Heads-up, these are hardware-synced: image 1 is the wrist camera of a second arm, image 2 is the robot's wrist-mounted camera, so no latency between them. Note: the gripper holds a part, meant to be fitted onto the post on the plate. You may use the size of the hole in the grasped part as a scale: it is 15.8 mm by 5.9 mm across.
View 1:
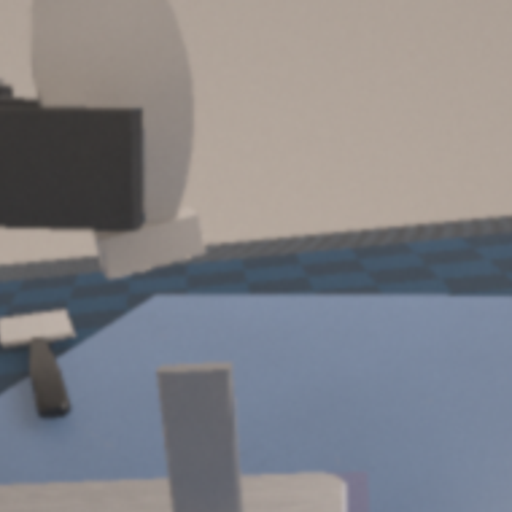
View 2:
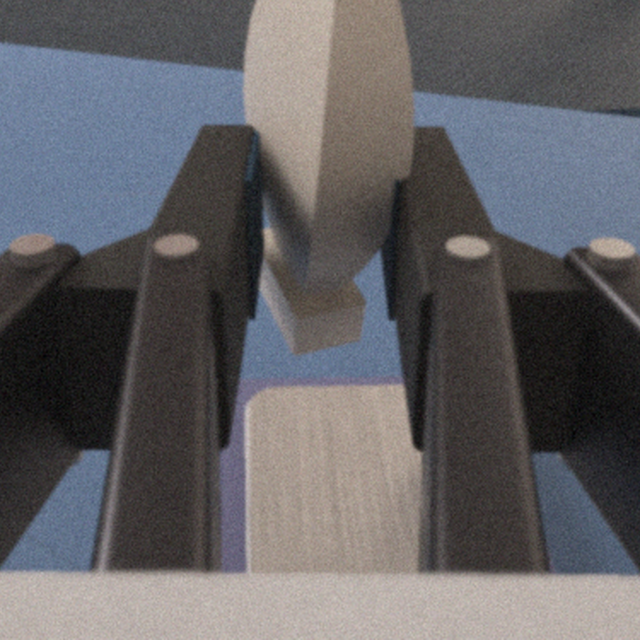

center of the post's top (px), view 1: (194, 367)
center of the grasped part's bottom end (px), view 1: (153, 262)
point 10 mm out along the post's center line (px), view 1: (189, 315)
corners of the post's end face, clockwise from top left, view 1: (159, 365), (233, 361), (230, 368), (155, 372)
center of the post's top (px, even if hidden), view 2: (468, 323)
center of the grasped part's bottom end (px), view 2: (303, 303)
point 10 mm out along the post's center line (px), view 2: (475, 279)
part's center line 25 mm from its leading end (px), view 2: (315, 180)
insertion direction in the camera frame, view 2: [-0.05, 0.86, 0.51]
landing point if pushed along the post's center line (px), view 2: (300, 367)
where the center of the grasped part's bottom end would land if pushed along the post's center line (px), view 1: (160, 325)

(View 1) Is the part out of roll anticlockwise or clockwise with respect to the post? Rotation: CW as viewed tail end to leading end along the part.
anticlockwise

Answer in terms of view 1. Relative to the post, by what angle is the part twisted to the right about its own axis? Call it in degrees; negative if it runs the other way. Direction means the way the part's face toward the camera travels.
18

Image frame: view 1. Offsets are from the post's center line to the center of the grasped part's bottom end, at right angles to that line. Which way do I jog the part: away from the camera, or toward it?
toward

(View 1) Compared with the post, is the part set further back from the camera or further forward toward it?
Further back

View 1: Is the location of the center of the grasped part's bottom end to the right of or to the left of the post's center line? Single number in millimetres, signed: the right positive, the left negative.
-6.1

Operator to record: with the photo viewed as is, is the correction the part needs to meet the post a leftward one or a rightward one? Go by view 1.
Rightward

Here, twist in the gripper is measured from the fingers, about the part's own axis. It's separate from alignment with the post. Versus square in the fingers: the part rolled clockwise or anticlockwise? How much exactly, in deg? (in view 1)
22° anticlockwise

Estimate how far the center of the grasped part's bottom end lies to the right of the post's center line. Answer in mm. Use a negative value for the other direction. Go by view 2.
-28.9
